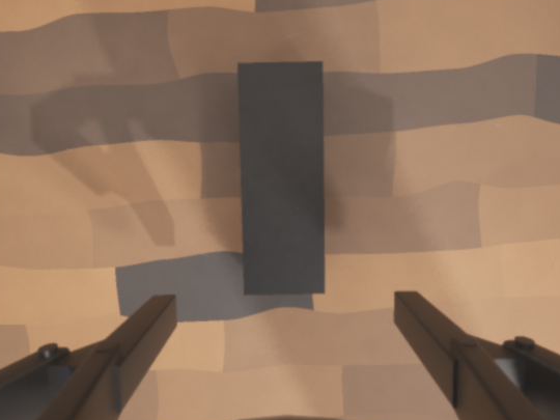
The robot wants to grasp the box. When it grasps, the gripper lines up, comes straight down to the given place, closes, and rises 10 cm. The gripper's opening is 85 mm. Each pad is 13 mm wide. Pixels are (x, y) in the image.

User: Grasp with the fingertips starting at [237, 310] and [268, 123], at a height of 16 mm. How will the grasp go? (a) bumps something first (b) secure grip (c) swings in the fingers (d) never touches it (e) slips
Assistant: a
